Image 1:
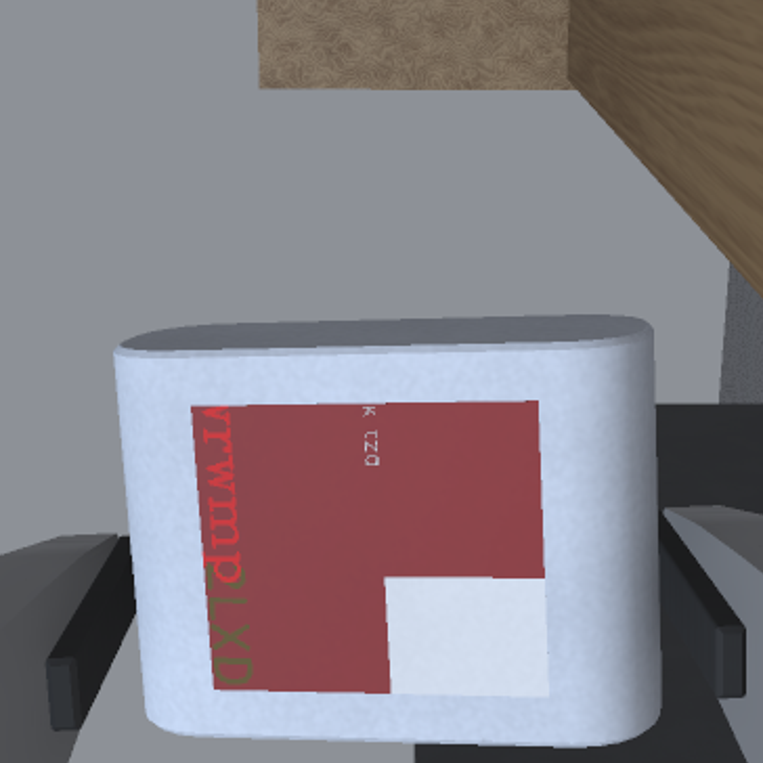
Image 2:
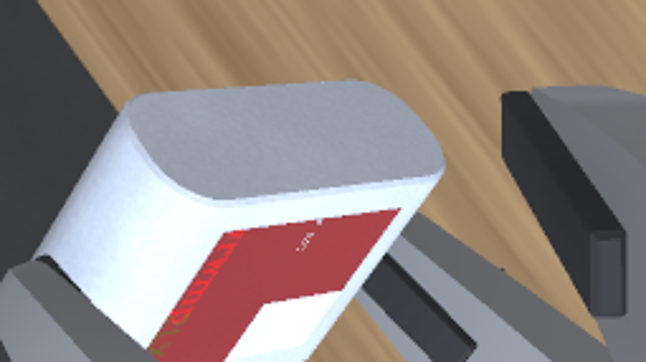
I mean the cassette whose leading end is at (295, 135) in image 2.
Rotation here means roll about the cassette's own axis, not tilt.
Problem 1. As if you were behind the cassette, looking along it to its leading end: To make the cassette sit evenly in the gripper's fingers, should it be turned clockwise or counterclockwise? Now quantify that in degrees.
12° clockwise
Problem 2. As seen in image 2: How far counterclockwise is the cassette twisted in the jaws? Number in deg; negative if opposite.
-12
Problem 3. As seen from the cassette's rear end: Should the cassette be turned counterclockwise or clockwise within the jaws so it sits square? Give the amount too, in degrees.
12° clockwise
